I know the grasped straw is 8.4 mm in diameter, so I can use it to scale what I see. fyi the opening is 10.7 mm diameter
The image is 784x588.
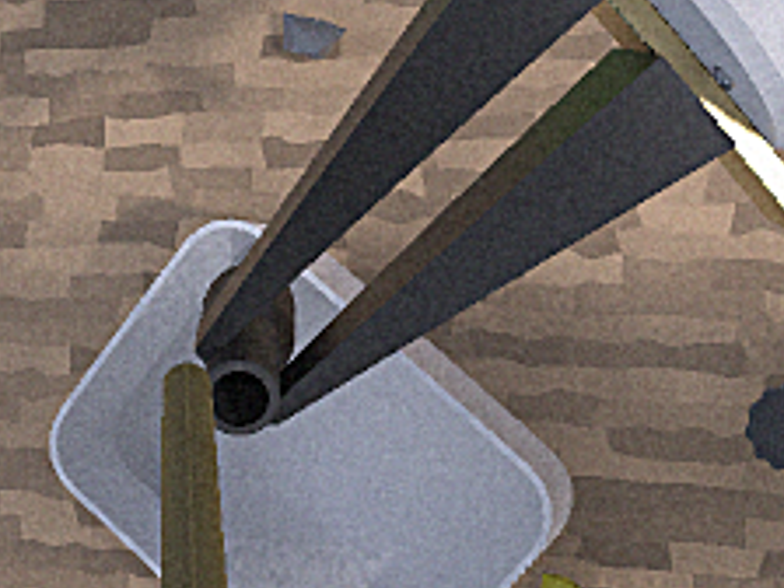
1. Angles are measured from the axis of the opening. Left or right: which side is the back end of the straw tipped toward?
Right
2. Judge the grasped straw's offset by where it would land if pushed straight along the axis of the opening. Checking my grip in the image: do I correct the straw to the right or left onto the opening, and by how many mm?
Right, 9.4 mm
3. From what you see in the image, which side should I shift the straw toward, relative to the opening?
The right
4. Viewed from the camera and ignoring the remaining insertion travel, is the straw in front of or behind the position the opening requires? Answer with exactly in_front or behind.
in_front
